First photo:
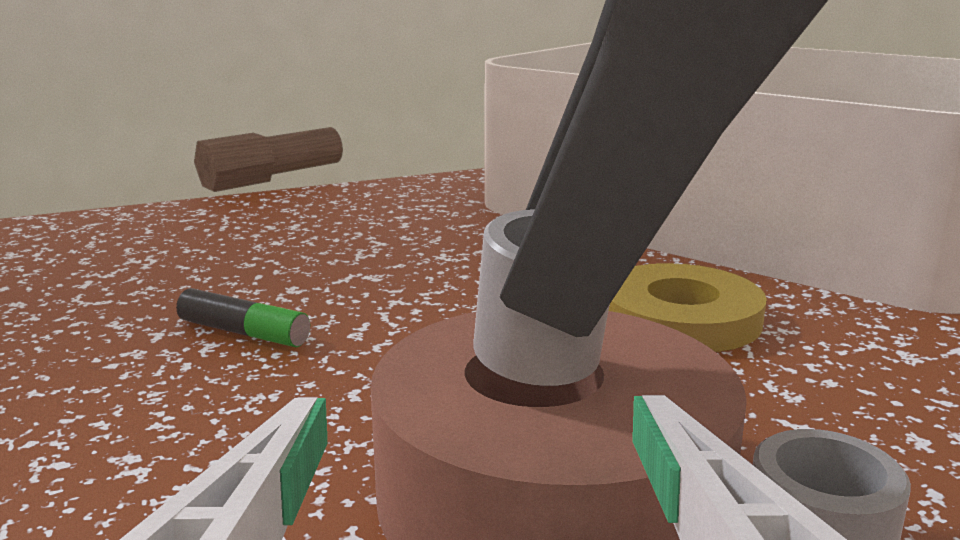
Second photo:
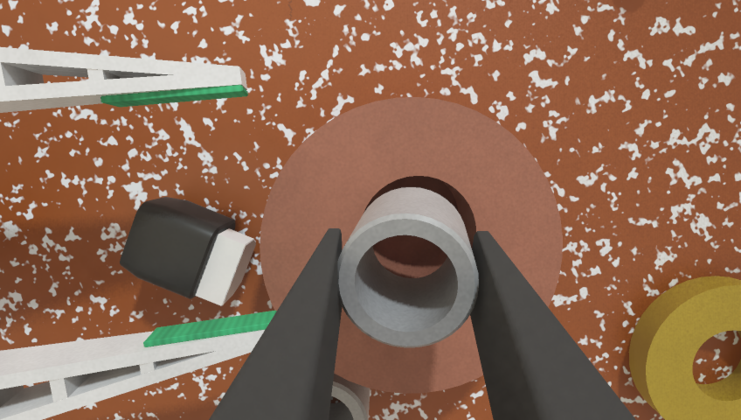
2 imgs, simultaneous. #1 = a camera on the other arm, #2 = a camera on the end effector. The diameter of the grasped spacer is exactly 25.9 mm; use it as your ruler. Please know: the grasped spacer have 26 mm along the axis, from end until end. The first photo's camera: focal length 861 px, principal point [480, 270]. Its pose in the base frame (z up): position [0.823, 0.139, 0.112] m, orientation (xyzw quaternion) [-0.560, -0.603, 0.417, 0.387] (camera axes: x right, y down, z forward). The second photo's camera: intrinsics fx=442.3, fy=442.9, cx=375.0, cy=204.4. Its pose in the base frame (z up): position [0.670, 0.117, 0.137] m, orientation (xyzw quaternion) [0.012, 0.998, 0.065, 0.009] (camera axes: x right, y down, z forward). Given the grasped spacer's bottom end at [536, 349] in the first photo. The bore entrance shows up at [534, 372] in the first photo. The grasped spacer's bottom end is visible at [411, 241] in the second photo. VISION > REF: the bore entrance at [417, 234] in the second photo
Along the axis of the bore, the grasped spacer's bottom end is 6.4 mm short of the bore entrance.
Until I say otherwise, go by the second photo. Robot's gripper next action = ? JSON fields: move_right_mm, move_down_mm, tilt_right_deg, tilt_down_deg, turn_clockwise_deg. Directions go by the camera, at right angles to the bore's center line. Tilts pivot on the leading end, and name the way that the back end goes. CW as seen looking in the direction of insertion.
{"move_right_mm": 2.1, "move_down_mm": -0.4, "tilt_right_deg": 6, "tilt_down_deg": -5, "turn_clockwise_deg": 0}
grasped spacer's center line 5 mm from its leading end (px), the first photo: [539, 328]
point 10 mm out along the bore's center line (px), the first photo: [535, 328]
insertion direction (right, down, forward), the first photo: [0.00, 0.94, 0.35]
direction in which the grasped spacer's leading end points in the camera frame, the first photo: [-0.08, 0.89, 0.45]
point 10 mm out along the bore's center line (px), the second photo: [421, 242]
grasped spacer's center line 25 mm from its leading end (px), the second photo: [405, 283]
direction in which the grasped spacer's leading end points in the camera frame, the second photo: [0.12, -0.22, 0.97]
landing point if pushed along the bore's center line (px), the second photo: [409, 235]
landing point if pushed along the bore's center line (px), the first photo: [535, 377]
